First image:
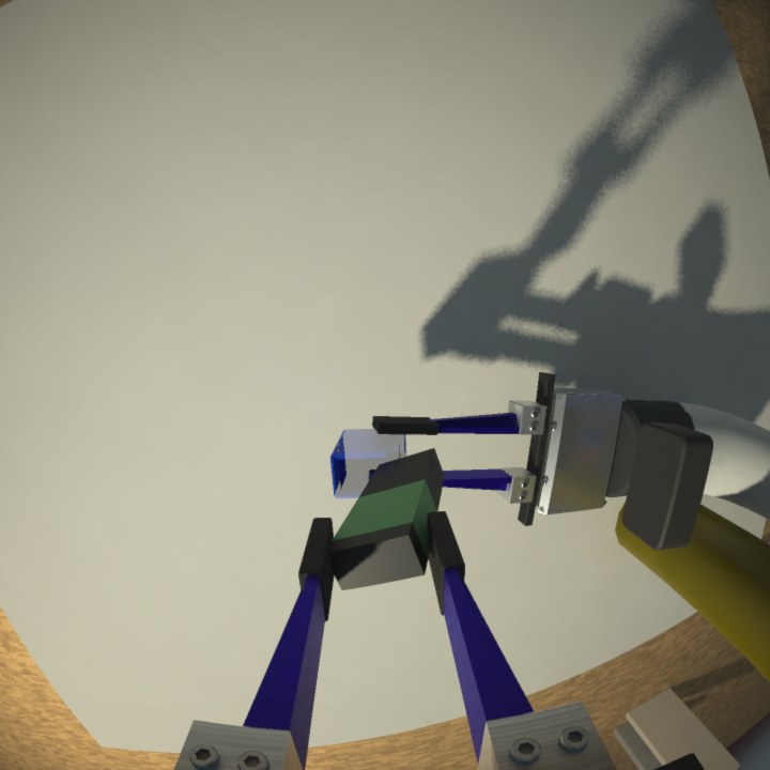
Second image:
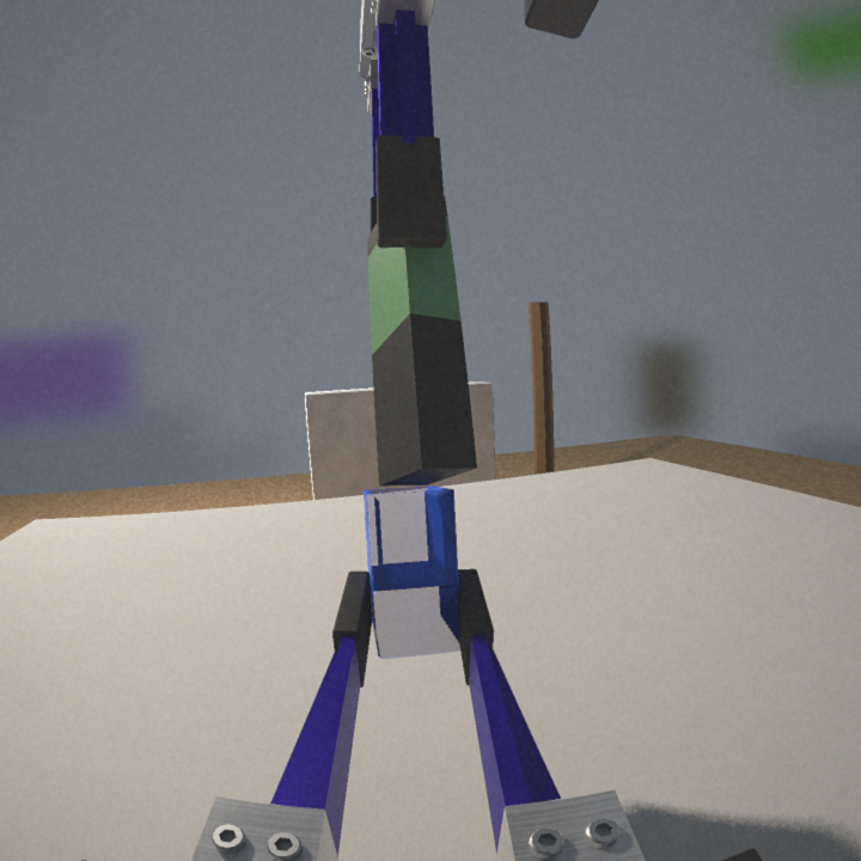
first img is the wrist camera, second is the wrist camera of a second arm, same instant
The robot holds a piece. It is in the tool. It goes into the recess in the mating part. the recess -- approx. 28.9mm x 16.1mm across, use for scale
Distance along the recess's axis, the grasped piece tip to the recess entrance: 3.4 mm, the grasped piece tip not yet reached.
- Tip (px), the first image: [411, 470]
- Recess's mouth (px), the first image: [369, 475]
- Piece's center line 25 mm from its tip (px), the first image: [403, 491]
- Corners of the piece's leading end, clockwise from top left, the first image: [379, 464], [434, 447], [444, 475], [389, 491]
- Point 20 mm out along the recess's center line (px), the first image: [365, 492]
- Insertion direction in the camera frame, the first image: [0.06, -0.16, 0.99]
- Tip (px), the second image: [424, 477]
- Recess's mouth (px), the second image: [403, 489]
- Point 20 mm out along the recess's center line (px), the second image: [400, 421]
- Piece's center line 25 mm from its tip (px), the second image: [417, 383]
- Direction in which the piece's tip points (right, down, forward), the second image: [0.08, 0.97, -0.24]
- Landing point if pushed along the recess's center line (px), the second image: [425, 491]
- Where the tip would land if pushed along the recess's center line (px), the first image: [411, 467]
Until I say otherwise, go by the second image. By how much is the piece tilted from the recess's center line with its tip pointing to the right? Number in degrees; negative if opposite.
1
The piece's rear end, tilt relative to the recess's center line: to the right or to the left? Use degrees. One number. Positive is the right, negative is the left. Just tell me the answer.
-1
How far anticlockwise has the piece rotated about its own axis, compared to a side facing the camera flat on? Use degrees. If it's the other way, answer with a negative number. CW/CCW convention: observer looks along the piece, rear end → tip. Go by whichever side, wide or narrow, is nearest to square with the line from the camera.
26
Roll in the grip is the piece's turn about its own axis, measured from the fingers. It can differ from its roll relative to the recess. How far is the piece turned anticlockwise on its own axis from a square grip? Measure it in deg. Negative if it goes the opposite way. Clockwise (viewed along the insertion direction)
18
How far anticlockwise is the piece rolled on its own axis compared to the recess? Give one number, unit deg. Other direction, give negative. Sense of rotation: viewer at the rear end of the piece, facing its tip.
17
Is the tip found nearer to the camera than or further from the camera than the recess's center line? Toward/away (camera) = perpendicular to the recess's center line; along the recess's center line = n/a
Nearer
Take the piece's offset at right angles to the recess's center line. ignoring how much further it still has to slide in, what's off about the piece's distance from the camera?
it's too close
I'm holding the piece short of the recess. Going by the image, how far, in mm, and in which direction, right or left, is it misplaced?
6 mm, right
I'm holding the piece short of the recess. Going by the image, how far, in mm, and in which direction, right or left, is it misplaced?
6 mm, right
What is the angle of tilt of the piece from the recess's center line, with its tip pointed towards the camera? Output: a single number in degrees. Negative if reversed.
9
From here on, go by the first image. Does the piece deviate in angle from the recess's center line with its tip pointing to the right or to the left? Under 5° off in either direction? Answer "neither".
Right
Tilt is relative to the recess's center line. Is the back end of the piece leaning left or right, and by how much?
Left, 9°
